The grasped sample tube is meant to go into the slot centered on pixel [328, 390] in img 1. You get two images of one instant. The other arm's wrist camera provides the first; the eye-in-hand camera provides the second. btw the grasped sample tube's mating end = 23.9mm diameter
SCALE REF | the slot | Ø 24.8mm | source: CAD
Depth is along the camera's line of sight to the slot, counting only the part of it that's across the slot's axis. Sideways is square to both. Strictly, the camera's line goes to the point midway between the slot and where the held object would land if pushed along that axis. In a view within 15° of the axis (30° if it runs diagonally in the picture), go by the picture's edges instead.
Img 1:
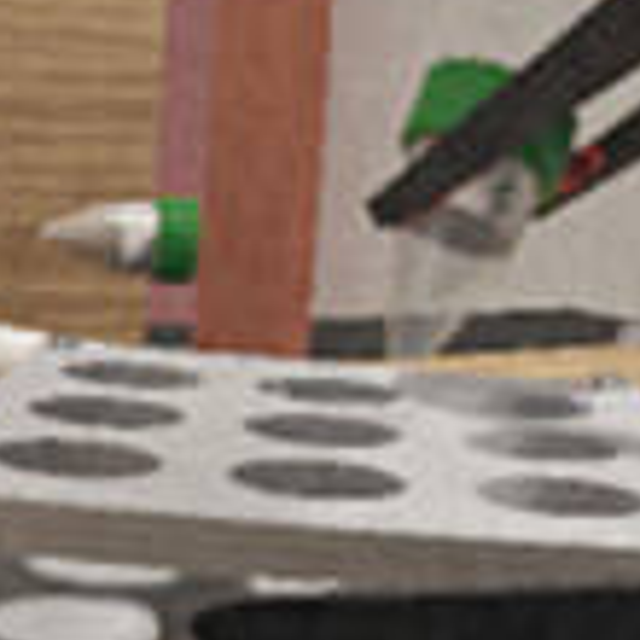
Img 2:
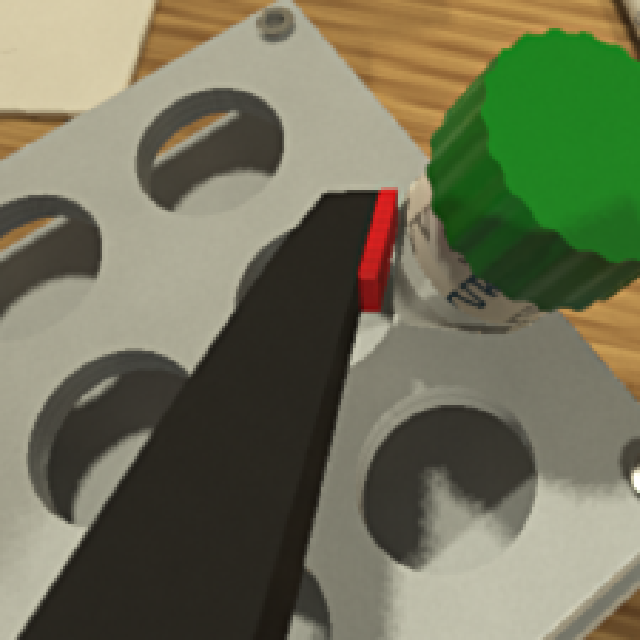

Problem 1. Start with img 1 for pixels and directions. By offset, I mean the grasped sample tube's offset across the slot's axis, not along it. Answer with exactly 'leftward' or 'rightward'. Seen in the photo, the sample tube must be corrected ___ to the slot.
leftward

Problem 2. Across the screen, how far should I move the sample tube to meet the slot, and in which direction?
12 mm to the left

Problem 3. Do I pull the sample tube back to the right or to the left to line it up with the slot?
left

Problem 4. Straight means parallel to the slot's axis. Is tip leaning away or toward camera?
toward

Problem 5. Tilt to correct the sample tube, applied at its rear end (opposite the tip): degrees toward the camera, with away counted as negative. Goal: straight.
25°

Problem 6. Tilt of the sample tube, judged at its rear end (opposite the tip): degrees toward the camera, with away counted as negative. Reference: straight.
-25°

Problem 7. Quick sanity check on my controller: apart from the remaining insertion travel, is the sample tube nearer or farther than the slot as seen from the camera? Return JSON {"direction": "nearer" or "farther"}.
{"direction": "farther"}

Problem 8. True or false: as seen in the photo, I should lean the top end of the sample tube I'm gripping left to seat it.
True

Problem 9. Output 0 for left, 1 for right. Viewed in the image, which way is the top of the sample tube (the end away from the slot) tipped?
1

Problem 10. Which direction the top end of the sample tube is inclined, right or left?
It is inclined to the right.
